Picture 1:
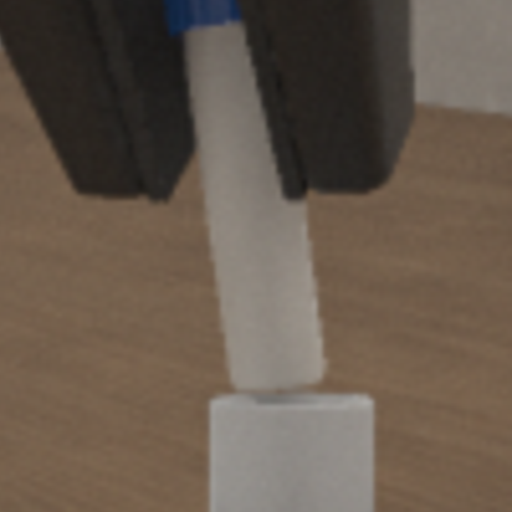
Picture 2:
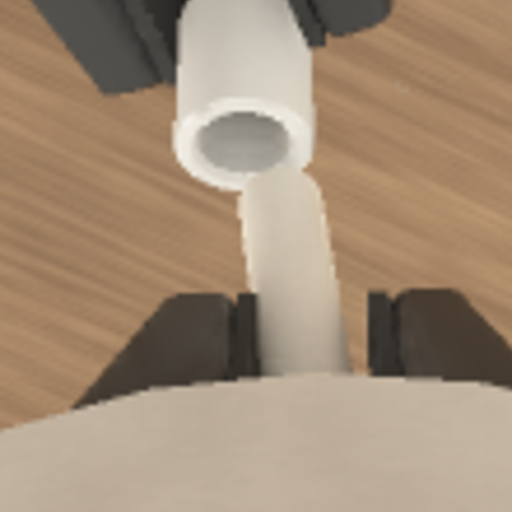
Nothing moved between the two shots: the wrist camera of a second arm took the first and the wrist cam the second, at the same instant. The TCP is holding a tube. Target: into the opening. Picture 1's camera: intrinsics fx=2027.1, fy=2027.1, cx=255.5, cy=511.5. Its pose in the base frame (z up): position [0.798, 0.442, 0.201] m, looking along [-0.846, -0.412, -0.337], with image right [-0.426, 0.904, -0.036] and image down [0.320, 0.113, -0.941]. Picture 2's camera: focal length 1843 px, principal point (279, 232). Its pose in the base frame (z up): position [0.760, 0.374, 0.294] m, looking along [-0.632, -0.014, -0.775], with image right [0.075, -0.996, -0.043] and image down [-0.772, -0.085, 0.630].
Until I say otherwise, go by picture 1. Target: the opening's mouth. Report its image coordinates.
(291, 398)
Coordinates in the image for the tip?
(279, 384)
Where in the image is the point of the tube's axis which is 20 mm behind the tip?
(246, 145)
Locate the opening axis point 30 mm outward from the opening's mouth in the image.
(289, 18)
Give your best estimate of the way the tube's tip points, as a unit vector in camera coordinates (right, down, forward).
[0.14, 0.97, 0.18]
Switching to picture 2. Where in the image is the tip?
(279, 194)
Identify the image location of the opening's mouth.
(244, 148)
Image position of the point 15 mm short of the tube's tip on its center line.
(297, 308)
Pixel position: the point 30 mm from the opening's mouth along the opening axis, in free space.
(242, 414)
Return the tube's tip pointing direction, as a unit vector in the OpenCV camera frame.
[-0.11, -0.71, 0.70]
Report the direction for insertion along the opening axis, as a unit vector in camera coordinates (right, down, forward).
[-0.01, -0.78, 0.63]
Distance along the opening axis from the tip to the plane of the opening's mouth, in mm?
1 mm
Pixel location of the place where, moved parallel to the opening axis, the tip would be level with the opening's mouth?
(279, 189)
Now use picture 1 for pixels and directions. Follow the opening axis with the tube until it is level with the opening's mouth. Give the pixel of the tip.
(279, 392)
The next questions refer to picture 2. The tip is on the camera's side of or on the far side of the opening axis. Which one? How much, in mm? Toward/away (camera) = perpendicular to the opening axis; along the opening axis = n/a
6 mm to the far side
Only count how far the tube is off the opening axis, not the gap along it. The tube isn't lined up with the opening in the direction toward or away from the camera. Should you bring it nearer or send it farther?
Nearer
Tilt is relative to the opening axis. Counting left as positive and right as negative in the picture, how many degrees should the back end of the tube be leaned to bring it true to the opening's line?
6°
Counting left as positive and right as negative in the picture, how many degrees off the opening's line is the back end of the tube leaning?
-6°
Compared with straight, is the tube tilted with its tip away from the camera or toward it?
It's tilted with its tip away from the camera.
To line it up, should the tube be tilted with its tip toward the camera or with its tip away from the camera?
Tilt it 5° with its tip toward the camera.
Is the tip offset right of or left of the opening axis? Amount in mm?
3 mm right
